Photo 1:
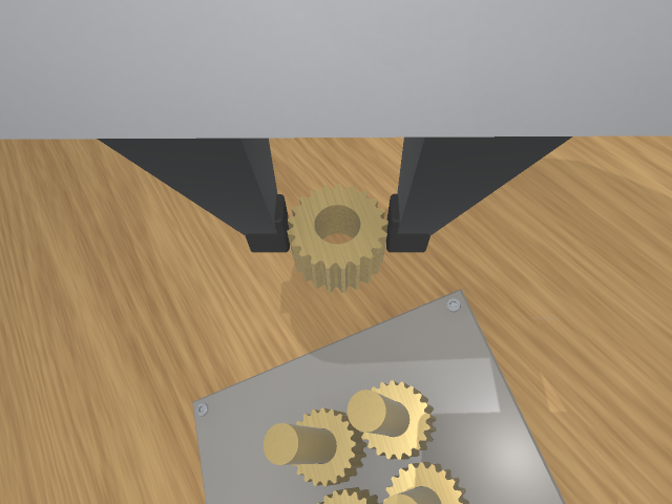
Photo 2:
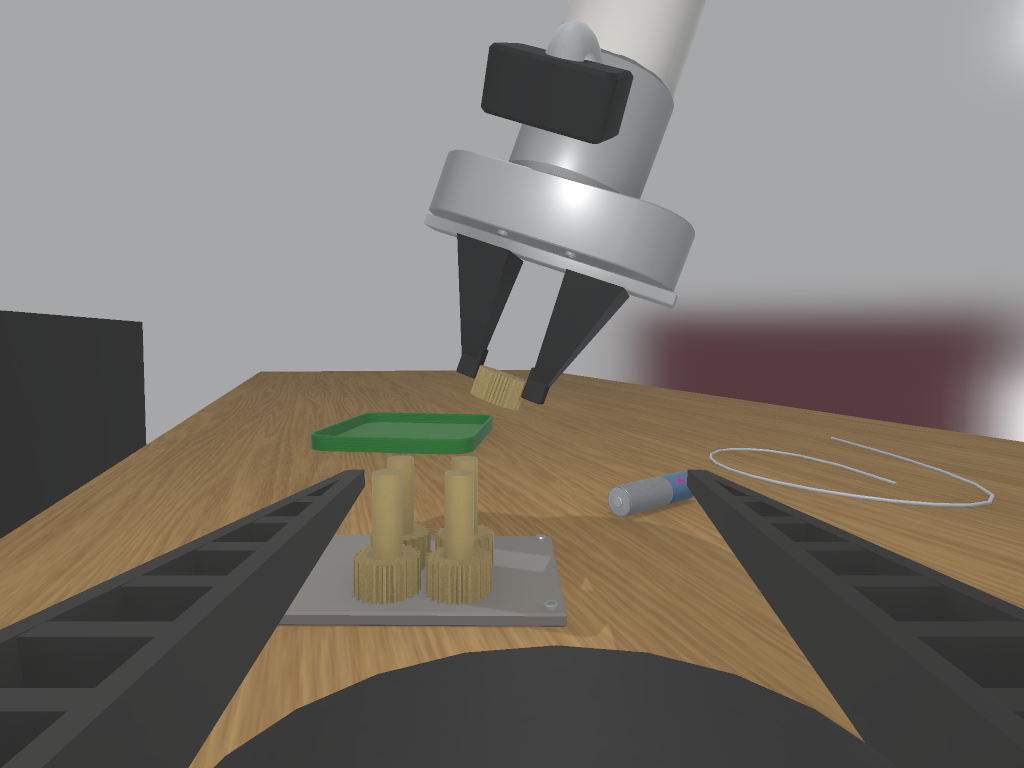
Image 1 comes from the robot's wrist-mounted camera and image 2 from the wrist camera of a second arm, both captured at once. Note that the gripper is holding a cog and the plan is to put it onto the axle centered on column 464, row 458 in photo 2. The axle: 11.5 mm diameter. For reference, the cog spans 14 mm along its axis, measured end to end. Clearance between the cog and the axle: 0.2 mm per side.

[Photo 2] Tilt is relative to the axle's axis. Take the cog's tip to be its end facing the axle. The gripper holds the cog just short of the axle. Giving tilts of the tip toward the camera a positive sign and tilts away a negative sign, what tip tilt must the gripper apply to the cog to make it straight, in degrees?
+2°
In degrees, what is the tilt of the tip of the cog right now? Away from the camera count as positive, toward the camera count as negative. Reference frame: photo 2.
+2°
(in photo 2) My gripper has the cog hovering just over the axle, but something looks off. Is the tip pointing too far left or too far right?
Too far left.
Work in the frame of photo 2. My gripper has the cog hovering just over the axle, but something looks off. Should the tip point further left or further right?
Further right.
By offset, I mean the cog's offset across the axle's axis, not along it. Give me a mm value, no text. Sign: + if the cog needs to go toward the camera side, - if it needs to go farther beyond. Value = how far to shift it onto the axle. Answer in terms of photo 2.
38.5
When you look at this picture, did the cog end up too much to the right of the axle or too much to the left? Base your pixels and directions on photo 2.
right
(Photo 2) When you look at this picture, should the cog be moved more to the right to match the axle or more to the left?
left
